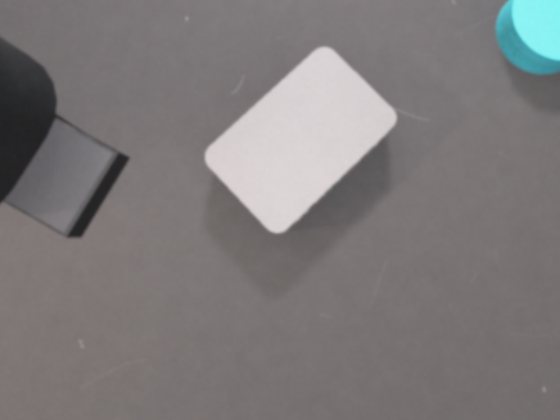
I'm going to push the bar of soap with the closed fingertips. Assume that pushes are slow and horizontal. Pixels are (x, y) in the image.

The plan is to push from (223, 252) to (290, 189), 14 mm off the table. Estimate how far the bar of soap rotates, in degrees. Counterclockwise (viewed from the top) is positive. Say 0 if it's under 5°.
16
